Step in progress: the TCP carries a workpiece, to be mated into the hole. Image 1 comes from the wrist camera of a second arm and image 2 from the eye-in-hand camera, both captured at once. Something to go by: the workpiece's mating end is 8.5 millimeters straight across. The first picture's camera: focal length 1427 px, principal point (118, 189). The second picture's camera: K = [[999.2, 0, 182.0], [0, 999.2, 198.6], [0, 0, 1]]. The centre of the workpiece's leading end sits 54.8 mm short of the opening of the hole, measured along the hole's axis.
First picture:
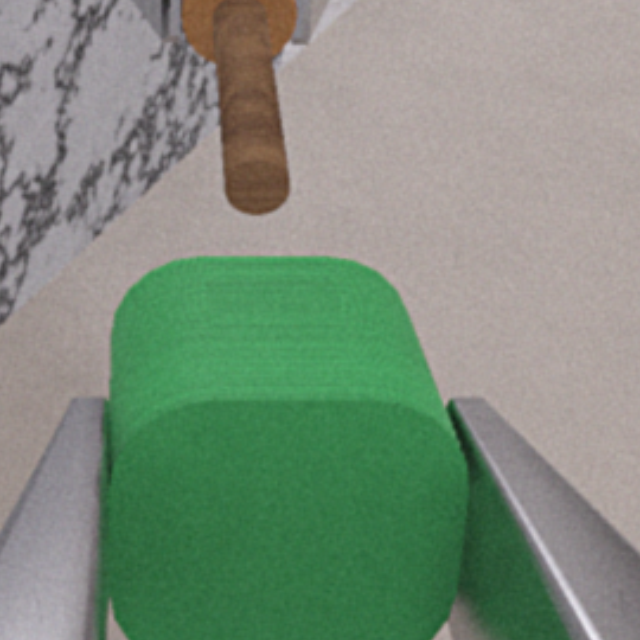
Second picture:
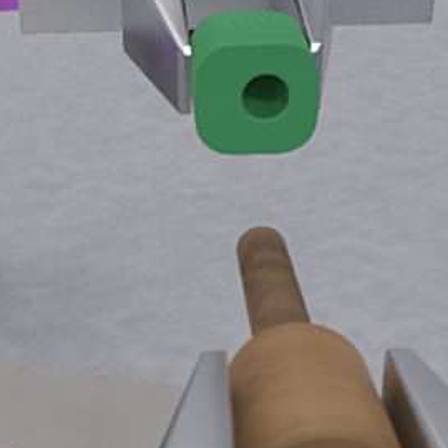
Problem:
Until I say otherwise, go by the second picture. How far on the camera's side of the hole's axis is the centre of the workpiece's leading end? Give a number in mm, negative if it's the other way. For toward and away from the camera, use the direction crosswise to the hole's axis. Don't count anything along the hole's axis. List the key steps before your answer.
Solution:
The second picture: tip at (261, 249), hole at (266, 98)
The first picture: tip at (257, 188), hole at (237, 374)
Let g be the gap along the axis, d the offset away from the second picture's camera, and s the offset to the right in the second picture
s ≈ -8.2 mm
In the second picture it looks 24.0 mm out along the axis: 0.38 g + 0.92 d + 0.05 s = 24.0
In the first picture it looks 23.0 mm out along the axis: 0.52 g - 0.78 d + 0.34 s = 23.0
Solving: g = 55.2 mm, d = 3.7 mm
Answer: -3.7
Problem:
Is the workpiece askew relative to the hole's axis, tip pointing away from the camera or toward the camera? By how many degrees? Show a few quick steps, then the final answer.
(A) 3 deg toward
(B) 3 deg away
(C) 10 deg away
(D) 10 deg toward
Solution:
If it were straight, the workpiece would be seen about 31° from end-on
It's seen about 21° from end-on
Its tail end leans 31 - 21 = 10° toward the camera, so its tip points away from the camera
Answer: C
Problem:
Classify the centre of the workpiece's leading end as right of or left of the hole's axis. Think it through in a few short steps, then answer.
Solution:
Tip at (261, 249), hole at (266, 98)
Gap along the axis ≈ 54.8 mm
Pushed straight in, it lands at (233, 123)
Its miss has a component of 37.9 px left
Scale that way ≈ 4.64 px/mm
Offset = 37.9 / 4.64 = 8.2 mm
Answer: left
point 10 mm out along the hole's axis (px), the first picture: (229, 321)
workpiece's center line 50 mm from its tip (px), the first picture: (239, 13)
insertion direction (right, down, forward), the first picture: [0.00, 0.40, -0.91]
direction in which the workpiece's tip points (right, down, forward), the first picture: [-0.02, 0.55, -0.84]
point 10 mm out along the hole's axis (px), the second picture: (271, 116)
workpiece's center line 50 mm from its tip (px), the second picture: (298, 395)
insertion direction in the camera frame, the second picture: [-0.04, -0.46, 0.89]
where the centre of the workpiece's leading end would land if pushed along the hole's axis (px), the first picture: (310, 427)
